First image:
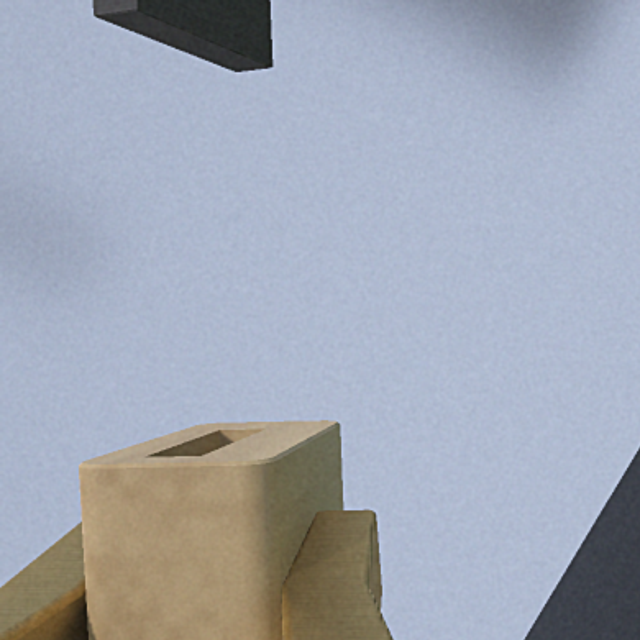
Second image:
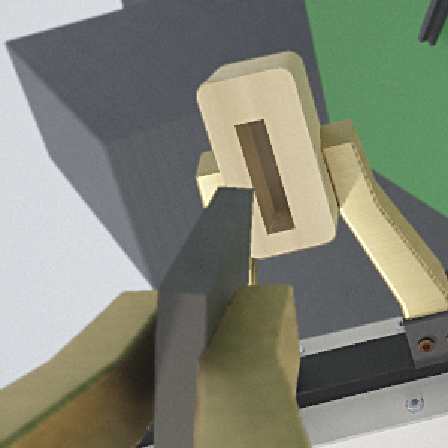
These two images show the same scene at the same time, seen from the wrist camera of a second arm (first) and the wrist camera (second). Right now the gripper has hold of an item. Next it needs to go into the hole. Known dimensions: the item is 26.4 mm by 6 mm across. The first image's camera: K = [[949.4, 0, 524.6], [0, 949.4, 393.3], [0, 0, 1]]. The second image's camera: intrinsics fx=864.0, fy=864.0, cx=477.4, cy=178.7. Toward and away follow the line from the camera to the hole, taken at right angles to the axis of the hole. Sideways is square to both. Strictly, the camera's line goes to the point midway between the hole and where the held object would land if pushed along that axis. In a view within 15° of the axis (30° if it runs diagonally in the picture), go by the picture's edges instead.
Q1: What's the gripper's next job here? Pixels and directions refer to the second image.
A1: Twist the item 19 degrees counterclockwise, as seen from its rear end. Then push it straight in.

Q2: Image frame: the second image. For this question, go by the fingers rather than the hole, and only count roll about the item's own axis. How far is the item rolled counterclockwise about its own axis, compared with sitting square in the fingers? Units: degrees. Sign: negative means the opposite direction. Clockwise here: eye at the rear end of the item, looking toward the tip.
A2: -9

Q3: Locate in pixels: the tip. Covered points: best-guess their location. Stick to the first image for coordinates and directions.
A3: (192, 45)

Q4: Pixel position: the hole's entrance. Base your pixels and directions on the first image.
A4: (211, 441)

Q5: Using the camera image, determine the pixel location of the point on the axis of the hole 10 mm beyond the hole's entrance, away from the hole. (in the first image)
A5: (207, 364)

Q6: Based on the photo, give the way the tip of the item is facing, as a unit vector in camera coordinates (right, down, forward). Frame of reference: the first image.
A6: [0.02, 1.00, 0.08]

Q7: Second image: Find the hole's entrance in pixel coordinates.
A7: (265, 178)

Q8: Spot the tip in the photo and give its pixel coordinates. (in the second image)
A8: (232, 258)

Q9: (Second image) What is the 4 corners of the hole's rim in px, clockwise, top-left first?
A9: (234, 125), (263, 119), (295, 228), (267, 235)

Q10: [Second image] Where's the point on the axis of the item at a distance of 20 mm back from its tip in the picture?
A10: (212, 306)

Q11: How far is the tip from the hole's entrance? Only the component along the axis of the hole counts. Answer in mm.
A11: 49.9 mm

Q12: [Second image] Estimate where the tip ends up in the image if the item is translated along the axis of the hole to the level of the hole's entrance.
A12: (265, 178)

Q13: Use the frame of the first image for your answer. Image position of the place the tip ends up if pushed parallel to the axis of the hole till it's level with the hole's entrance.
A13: (211, 441)
